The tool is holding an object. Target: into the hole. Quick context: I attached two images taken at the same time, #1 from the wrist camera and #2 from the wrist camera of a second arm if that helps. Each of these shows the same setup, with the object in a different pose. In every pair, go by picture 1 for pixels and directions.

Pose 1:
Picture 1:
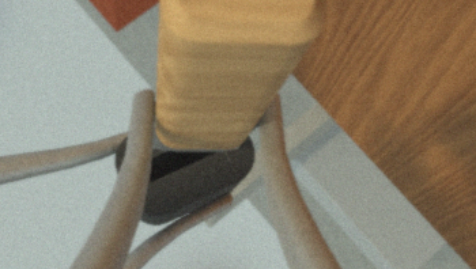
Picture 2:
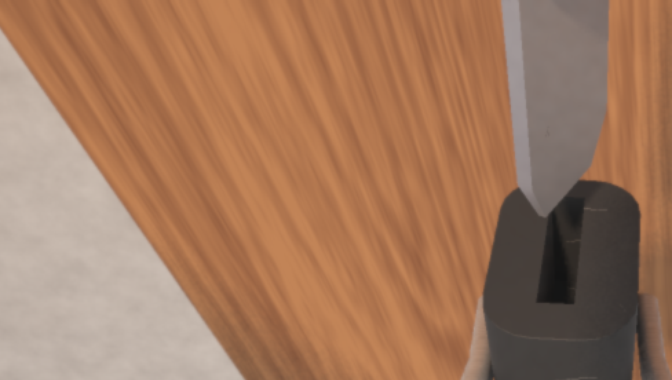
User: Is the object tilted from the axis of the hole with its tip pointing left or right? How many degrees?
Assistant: 0.0 deg

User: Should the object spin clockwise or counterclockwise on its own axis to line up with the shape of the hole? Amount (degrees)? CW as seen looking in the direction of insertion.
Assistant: counterclockwise, 25.4 deg

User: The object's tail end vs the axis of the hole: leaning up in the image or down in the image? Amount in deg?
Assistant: 0.0 deg

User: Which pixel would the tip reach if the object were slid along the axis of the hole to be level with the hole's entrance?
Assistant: (189, 156)

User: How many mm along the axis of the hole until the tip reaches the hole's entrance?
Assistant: 11.8 mm

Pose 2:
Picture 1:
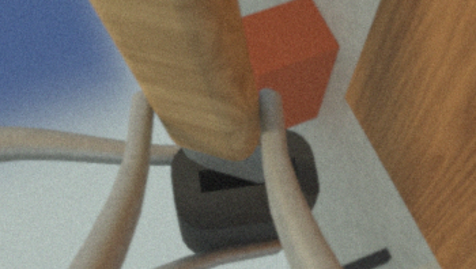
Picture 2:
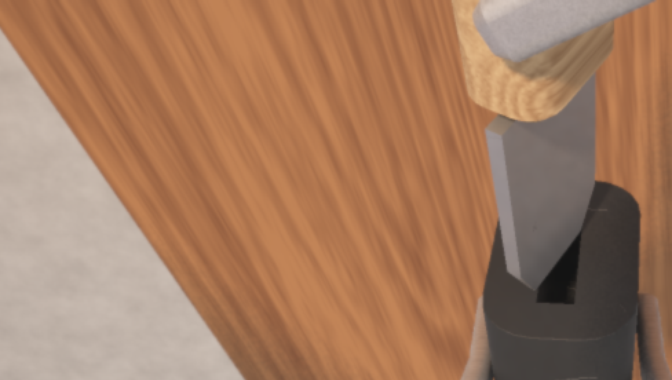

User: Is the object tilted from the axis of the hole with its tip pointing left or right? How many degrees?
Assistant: right, 7.0 deg

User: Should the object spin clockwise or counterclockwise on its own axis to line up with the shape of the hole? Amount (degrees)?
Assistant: counterclockwise, 26.6 deg

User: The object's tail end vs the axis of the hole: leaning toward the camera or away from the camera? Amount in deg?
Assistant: toward, 1.9 deg

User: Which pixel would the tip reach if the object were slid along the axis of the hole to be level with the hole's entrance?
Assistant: (233, 174)

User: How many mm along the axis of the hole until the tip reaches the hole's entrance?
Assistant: 1.0 mm
